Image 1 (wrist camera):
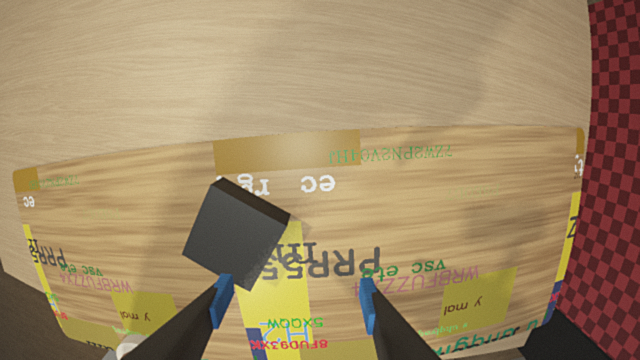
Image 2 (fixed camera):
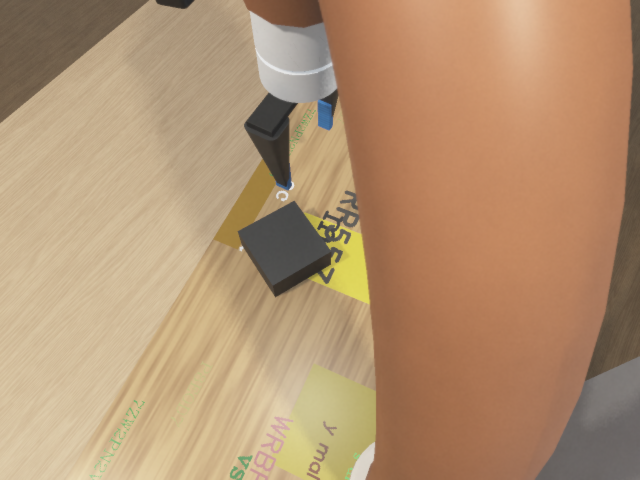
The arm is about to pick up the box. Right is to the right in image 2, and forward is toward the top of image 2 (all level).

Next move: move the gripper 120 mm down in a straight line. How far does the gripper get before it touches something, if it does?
About 67 mm
